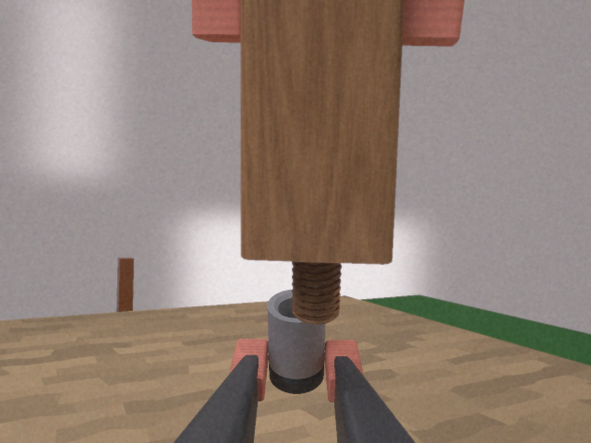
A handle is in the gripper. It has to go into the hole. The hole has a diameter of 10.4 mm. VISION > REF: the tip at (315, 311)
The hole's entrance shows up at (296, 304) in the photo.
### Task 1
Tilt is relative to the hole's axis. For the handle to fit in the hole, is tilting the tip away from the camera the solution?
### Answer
Yes

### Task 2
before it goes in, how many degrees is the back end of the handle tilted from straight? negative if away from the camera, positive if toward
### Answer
-2°

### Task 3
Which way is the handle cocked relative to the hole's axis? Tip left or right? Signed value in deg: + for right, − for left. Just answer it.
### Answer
0

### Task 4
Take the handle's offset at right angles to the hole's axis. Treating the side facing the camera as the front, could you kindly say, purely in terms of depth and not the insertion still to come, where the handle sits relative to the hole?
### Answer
In front of it
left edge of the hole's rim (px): (277, 304)
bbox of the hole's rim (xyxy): [277, 294, 315, 315]
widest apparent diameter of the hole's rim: 38 px
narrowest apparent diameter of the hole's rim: 21 px
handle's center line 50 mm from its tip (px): (321, 51)
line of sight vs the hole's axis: 56 deg
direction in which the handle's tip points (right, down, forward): [0.00, 0.92, 0.38]
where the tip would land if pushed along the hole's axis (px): (314, 375)
